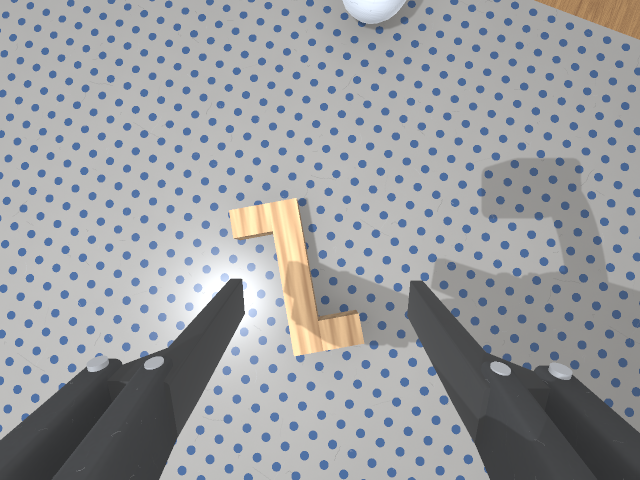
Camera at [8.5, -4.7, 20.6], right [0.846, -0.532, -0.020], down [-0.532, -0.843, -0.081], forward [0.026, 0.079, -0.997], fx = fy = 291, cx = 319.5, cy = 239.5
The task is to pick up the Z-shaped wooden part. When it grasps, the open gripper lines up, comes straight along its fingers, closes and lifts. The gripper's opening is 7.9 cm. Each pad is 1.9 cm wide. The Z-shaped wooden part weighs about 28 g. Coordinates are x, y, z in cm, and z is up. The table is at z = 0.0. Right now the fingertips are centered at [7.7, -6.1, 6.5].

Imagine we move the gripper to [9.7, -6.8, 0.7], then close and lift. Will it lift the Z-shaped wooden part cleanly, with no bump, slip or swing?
No.

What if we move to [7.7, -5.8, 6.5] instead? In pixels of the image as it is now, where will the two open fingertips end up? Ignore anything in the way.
[241, 292] and [405, 294]

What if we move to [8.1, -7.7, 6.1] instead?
[270, 319] and [433, 321]

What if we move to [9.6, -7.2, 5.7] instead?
[291, 292] and [449, 293]
